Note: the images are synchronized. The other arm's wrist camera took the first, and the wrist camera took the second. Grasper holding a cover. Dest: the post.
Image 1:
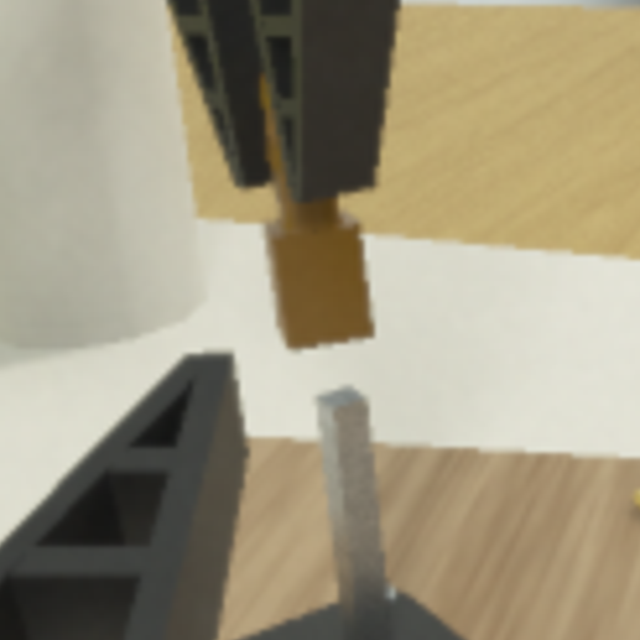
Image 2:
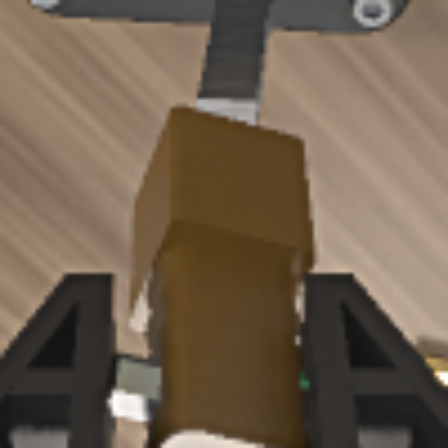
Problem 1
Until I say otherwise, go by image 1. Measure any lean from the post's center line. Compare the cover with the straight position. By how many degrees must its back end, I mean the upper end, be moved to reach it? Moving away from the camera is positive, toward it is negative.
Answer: -7°

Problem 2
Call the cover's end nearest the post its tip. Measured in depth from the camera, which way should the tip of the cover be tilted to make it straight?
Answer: Away from the camera

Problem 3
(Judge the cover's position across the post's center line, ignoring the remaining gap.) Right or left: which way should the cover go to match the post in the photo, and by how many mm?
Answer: Right, 1.3 mm

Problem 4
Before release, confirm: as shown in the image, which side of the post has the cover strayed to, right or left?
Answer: Left
